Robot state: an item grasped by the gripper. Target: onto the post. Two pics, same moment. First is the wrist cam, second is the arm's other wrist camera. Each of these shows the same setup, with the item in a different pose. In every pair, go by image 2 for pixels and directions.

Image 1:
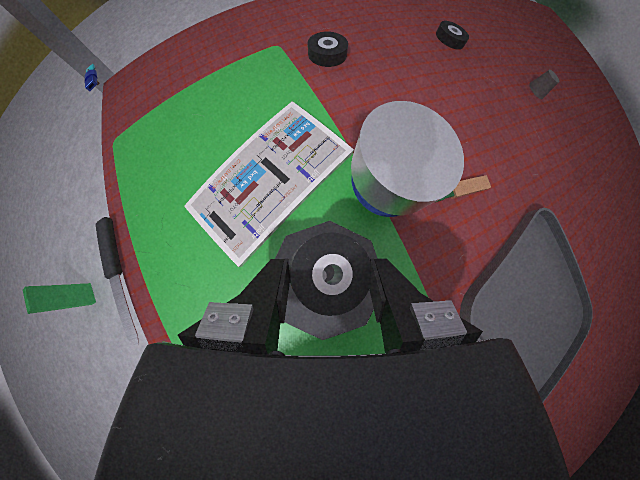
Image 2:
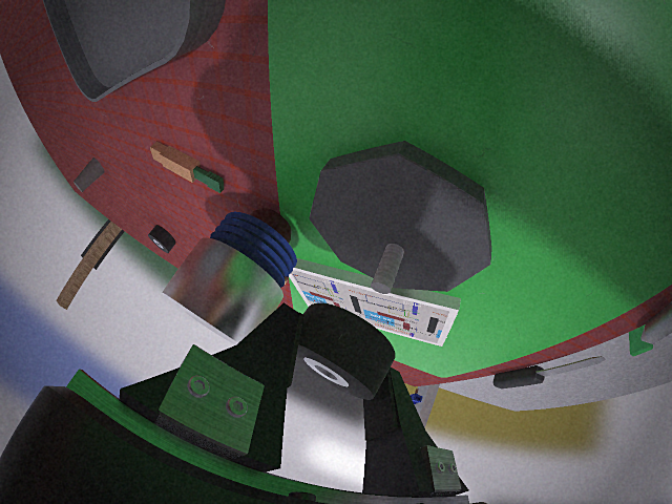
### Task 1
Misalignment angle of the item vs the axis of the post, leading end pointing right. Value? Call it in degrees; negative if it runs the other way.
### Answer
8
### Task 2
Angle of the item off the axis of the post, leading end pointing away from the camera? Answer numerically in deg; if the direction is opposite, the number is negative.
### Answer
5
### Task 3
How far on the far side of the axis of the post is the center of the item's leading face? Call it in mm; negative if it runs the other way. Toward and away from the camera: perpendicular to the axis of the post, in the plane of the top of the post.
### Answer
0.6
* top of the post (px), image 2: x=380, y=288
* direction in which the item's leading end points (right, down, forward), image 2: [0.52, -0.66, 0.54]

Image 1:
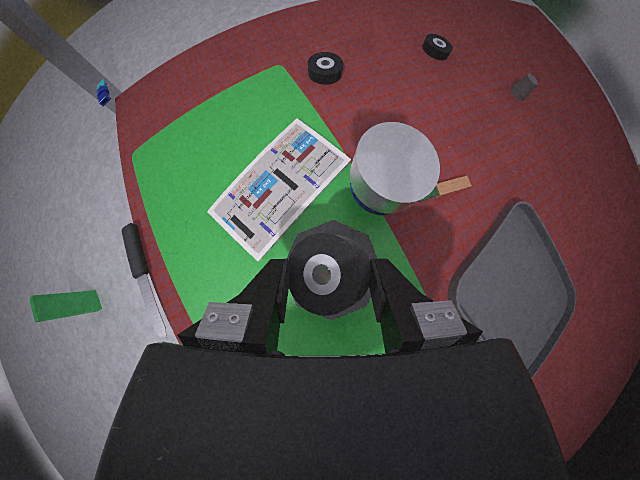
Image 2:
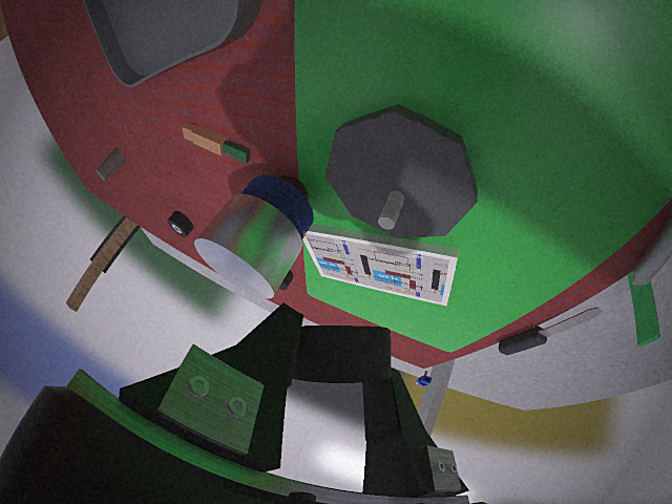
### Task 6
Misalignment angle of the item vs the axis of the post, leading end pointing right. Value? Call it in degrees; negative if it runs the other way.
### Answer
-24
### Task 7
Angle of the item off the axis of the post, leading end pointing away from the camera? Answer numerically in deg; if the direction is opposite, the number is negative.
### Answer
-12
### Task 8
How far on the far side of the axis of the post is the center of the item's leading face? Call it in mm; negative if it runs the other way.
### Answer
-4.6
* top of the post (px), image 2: x=386, y=223
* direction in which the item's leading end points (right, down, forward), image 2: [0.01, -0.94, 0.34]

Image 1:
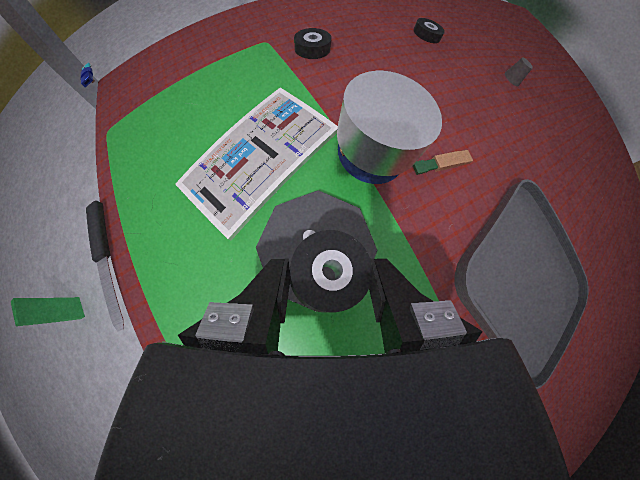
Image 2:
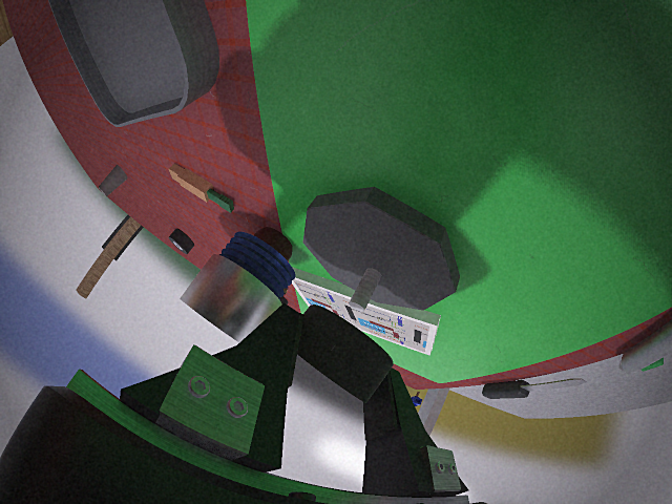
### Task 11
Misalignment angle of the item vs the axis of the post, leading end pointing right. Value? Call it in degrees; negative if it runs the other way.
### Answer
9
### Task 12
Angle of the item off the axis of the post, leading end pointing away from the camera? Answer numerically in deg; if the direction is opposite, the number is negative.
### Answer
-5
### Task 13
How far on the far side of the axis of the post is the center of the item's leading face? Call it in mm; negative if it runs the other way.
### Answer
-24.9
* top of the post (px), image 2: x=356, y=306
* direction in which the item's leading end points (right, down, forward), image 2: [0.60, -0.72, 0.35]
